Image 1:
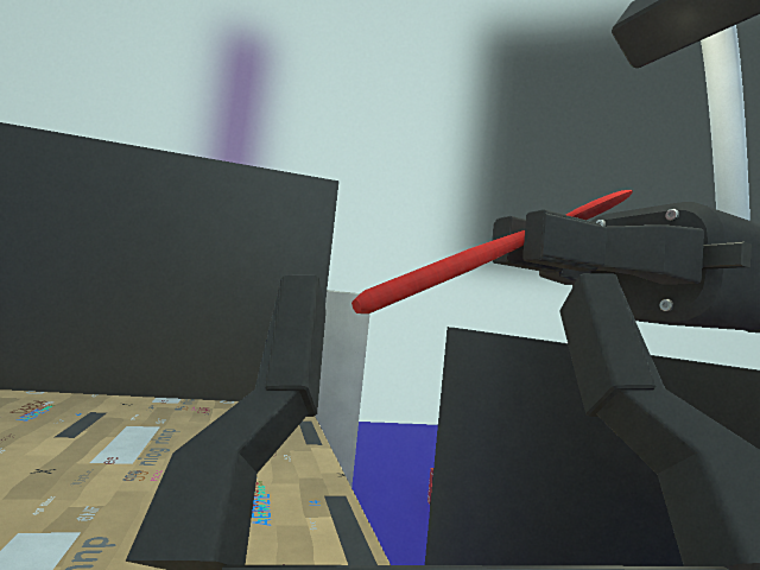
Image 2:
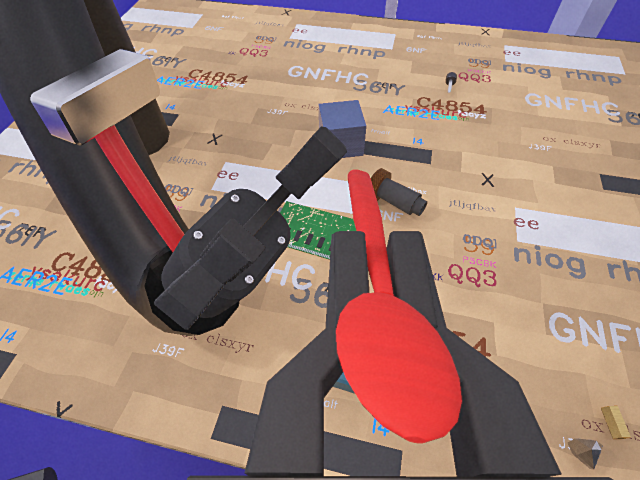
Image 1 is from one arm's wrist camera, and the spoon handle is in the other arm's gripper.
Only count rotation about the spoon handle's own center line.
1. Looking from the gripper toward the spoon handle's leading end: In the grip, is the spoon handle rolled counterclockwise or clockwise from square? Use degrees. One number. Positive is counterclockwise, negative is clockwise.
-16.3
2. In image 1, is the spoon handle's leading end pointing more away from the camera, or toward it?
toward
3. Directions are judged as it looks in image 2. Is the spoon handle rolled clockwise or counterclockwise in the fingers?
clockwise
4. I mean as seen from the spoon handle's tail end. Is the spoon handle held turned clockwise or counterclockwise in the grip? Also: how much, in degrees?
clockwise, 16.3 degrees
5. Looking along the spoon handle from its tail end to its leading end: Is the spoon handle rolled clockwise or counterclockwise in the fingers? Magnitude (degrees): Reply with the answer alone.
clockwise, 16.3 degrees
